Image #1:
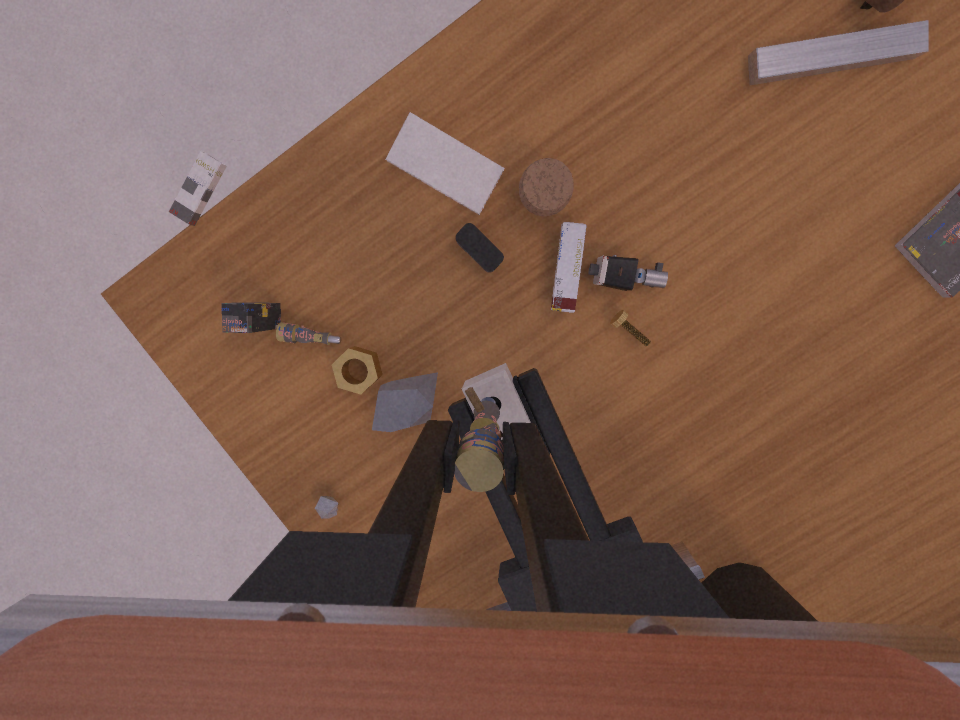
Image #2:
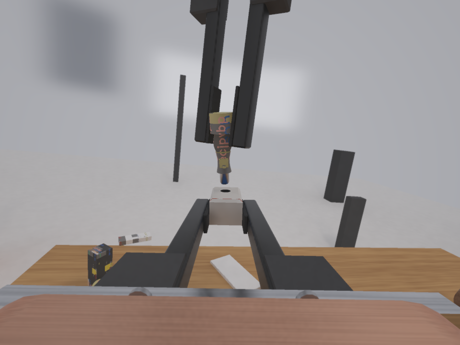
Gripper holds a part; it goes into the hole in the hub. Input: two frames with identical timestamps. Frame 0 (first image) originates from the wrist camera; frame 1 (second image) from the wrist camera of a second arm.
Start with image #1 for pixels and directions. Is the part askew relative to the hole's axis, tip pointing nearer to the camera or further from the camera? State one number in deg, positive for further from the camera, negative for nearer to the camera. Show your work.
If it were straight, the part would be seen about 17° from end-on
It's seen about 26° from end-on
Its back end leans 26 - 17 = 9° further from the camera, so its tip points nearer to the camera
Final answer: -9

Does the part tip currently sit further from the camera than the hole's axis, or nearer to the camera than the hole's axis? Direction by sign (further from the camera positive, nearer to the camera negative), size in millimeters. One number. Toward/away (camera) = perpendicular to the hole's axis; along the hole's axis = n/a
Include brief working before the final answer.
Image #1: tip at (488, 403), hole at (492, 404)
Image #2: tip at (224, 183), hole at (225, 190)
Let g be the gap along the axis, d the offset away from image #1's camera, and s the offset to the right in image #1
s ≈ -2.0 mm
In image #1 it looks -0.3 mm out along the axis: 0.29 g + 0.96 d + 0.02 s = -0.3
In image #2 it looks 5.3 mm out along the axis: 0.96 g - 0.23 d - 0.17 s = 5.3
Solving: g = 4.8 mm, d = -1.7 mm
Final answer: -1.7

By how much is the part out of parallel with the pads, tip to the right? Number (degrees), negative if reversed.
4
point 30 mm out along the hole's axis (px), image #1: (488, 430)
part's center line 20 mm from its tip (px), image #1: (484, 427)
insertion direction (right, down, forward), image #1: [0.09, -0.17, 0.98]
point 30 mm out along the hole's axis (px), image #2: (226, 146)
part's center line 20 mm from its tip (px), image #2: (223, 154)
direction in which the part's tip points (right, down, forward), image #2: [0.04, 0.94, 0.33]
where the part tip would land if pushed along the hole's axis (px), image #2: (224, 189)
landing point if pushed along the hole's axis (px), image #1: (488, 399)
